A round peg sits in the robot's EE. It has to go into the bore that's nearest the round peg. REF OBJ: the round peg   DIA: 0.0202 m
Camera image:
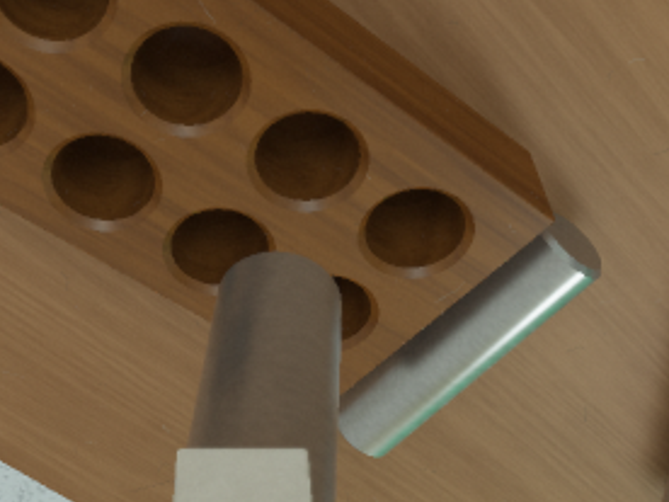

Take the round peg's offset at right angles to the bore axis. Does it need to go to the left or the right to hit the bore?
right
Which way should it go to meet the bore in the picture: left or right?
Right
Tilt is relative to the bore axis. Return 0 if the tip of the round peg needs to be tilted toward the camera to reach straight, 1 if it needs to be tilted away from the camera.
0
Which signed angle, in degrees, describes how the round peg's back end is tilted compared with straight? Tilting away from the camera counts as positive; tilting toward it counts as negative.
-5°
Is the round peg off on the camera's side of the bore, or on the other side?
the camera's side
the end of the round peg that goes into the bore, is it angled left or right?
right
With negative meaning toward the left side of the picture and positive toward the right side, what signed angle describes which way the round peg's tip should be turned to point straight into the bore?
-4°
